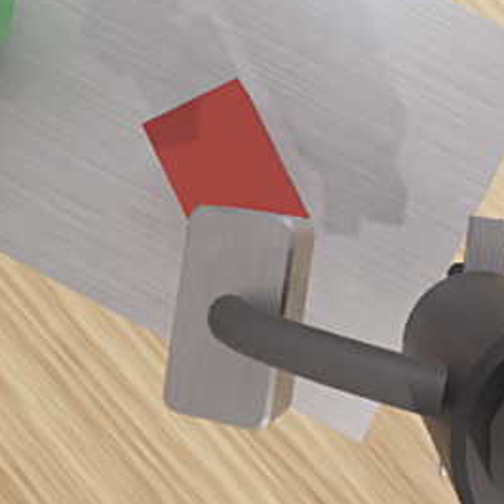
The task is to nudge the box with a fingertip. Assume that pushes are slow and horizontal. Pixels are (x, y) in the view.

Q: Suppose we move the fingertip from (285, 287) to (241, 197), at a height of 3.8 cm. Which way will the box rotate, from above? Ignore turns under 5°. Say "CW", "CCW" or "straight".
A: straight
